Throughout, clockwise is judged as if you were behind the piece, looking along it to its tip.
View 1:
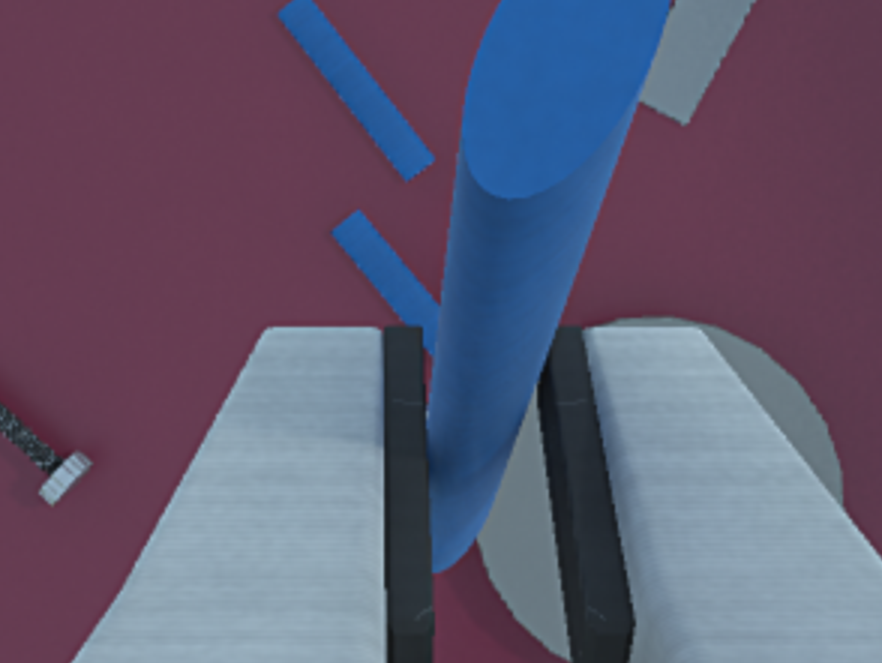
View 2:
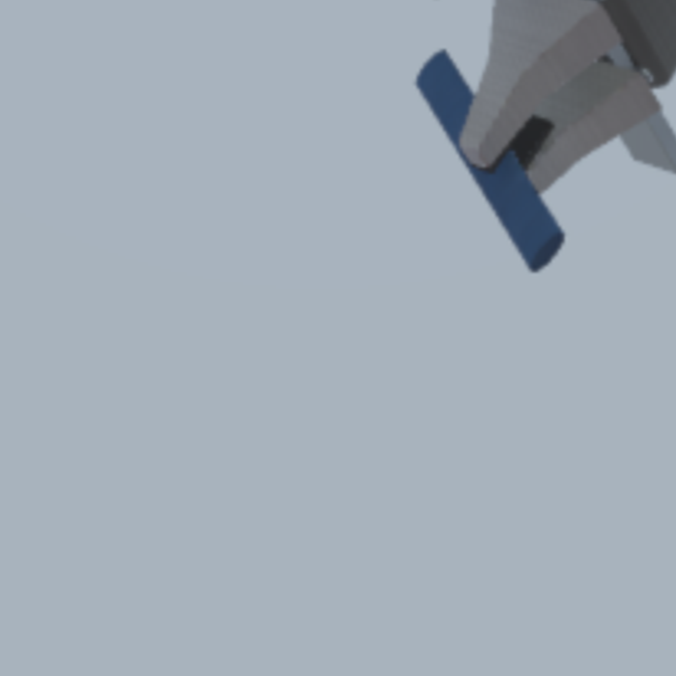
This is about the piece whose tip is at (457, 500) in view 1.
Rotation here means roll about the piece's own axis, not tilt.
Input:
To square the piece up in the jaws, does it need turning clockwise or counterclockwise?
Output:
counterclockwise
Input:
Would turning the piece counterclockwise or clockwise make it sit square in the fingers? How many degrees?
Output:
counterclockwise, 26 degrees
